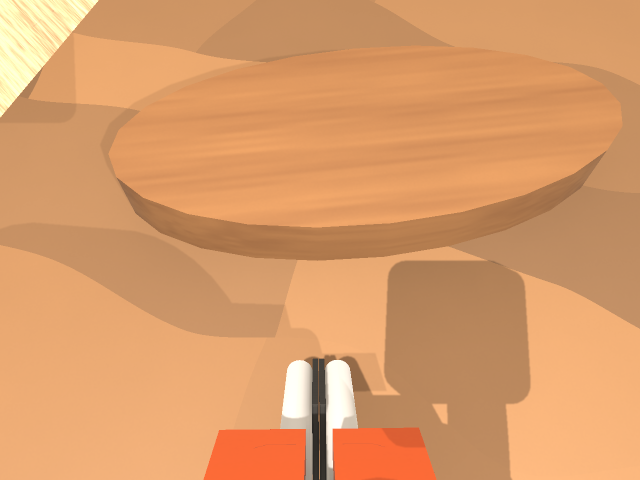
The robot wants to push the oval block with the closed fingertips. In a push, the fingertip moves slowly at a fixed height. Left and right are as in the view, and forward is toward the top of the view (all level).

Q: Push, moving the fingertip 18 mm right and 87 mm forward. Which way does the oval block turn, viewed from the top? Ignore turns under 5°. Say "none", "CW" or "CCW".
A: none
